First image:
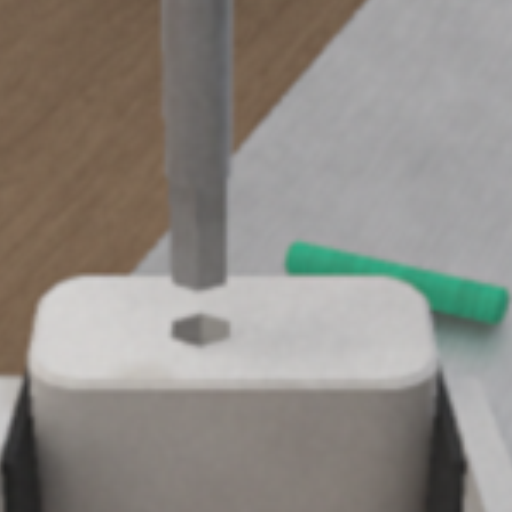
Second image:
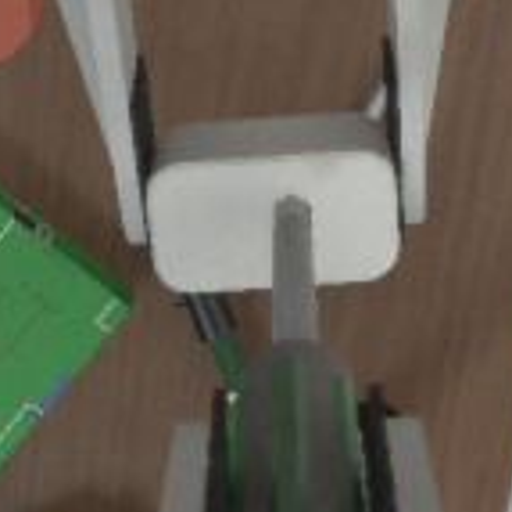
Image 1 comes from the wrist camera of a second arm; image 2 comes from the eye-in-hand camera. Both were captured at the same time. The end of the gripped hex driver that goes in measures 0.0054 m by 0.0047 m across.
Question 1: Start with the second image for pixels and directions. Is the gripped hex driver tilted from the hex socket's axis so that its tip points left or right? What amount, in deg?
0 degrees
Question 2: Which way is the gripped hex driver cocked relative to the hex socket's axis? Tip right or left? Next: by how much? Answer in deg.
0 degrees
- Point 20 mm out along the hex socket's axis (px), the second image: (294, 263)
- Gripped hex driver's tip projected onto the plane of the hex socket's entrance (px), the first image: (200, 347)
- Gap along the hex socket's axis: 6.9 mm
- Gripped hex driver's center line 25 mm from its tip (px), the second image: (293, 272)
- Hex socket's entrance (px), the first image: (200, 329)
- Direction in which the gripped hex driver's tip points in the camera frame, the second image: [-0.03, -0.46, 0.89]
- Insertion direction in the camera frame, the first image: [0.00, 0.82, 0.57]
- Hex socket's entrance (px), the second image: (293, 216)
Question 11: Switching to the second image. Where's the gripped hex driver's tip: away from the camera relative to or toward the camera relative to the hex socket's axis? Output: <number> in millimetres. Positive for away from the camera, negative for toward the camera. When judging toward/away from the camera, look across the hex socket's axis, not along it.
-3.1
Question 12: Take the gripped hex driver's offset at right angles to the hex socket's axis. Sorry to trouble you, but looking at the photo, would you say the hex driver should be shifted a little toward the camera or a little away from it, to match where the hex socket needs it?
away
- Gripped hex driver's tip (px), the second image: (291, 211)
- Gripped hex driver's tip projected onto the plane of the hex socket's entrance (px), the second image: (291, 196)
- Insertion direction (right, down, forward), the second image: [-0.03, -0.46, 0.89]
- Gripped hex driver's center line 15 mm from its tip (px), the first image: (197, 117)
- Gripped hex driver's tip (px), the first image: (199, 279)
